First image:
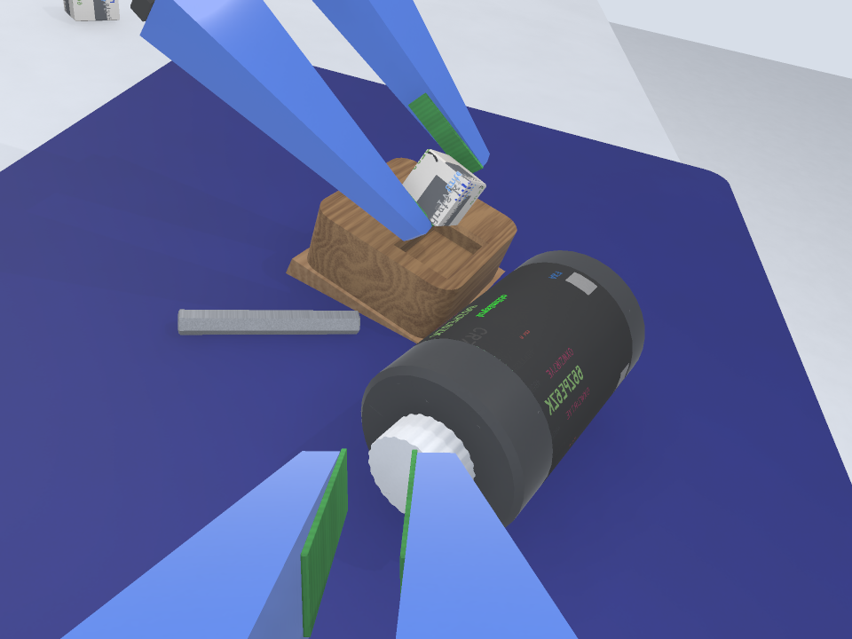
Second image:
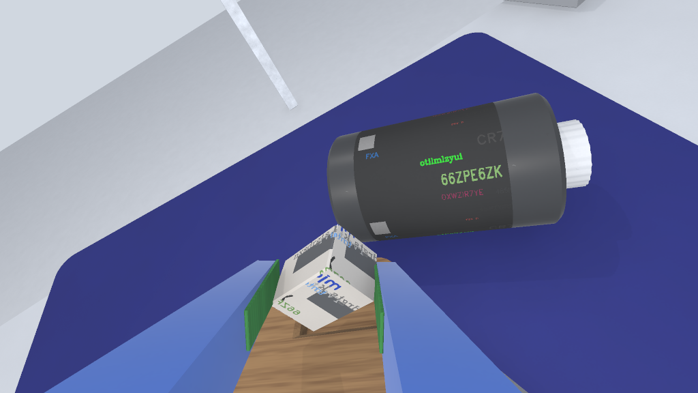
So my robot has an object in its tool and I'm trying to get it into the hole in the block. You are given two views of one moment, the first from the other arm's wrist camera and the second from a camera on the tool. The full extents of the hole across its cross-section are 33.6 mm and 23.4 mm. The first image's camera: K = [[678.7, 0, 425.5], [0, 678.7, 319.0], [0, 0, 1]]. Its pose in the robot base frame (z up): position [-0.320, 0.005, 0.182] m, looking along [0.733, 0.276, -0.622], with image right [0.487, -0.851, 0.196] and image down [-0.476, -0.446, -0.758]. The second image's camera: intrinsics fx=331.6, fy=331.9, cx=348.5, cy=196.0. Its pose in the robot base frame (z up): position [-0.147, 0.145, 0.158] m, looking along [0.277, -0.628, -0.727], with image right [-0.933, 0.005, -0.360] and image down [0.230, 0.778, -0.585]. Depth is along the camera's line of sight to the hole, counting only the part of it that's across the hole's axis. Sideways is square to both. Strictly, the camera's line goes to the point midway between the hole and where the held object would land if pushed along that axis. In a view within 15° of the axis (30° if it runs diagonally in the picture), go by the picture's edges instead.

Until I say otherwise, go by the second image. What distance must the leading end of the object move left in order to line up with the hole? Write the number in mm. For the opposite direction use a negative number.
5.0
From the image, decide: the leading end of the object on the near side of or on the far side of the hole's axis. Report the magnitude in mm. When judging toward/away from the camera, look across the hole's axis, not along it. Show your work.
The second image: leading end at (346, 293), hole at (336, 301)
The first image: leading end at (427, 211), hole at (443, 244)
Let g be the gap along the axis, d the offset away from the second image's camera, and s the offset to the right in the second image
s ≈ 5.0 mm
In the second image it looks -0.3 mm out along the axis: 0.6 g + 0.8 d - 0.02 s = -0.3
In the first image it looks -10.8 mm across the axis (right is positive): 0.94 d + 0.34 s = -10.8
Solving: g = 17.4 mm, d = -13.3 mm
Answer: 13.3 mm to the near side
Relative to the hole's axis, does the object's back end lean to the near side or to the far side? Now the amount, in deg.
22 degrees to the far side
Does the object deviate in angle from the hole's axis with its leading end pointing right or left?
Right
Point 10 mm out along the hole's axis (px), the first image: (451, 225)
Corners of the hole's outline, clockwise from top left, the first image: (400, 245), (439, 215), (483, 242), (448, 275)
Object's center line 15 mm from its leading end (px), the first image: (450, 179)
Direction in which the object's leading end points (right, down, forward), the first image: [-0.59, 0.75, 0.29]
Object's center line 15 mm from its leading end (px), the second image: (315, 272)
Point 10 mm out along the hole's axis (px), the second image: (327, 290)
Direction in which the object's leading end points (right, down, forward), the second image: [0.72, 0.60, 0.36]
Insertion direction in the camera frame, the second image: [0.36, 0.68, 0.64]
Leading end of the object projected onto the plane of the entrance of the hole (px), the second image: (362, 315)
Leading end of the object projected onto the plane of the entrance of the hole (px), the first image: (414, 245)
